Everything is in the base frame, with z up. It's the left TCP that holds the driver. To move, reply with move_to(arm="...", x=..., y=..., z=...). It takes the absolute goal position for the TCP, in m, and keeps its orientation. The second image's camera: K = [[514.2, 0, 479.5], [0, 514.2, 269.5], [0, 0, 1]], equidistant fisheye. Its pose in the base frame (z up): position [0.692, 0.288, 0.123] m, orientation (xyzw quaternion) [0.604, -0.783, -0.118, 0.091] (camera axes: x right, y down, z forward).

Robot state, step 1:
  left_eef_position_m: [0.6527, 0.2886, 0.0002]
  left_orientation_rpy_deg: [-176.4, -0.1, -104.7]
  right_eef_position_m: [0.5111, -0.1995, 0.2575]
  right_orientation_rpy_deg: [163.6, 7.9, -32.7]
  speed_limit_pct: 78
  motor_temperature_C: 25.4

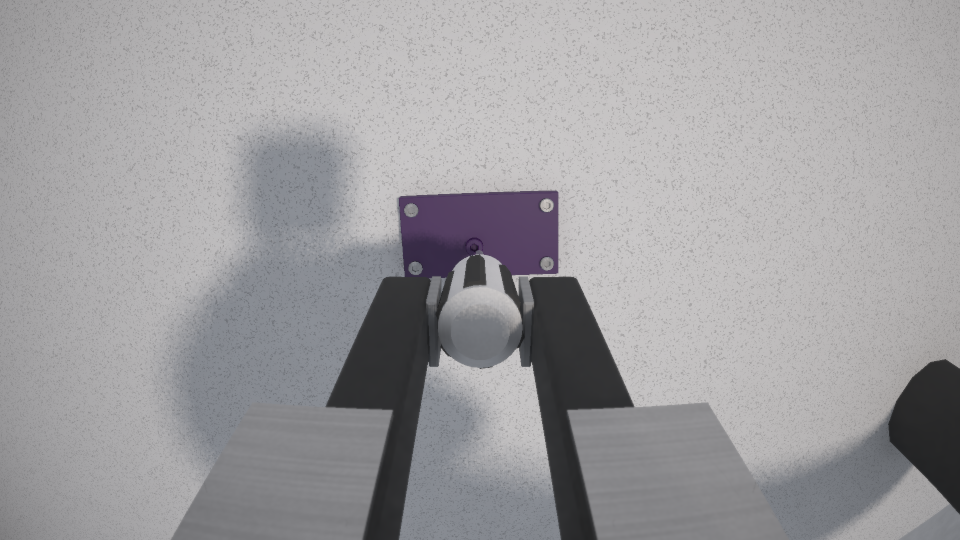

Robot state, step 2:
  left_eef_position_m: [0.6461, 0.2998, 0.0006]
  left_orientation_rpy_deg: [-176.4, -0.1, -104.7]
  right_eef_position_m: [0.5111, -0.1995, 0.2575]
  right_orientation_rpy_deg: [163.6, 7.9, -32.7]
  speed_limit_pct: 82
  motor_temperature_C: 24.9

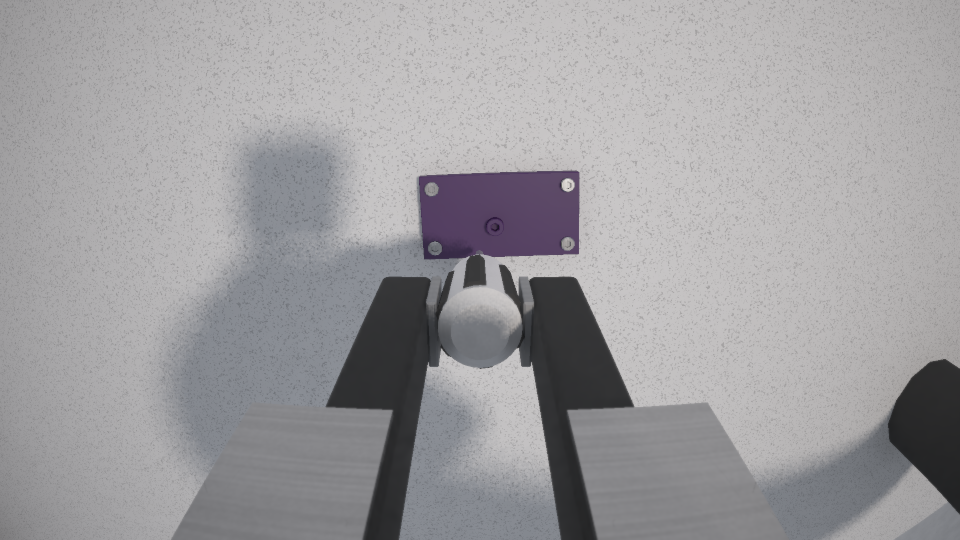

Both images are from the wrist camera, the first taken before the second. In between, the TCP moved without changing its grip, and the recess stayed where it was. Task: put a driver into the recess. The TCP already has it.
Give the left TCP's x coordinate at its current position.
0.6461
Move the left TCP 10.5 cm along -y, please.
move_to(arm="left", x=0.6461, y=0.1948, z=0.0006)
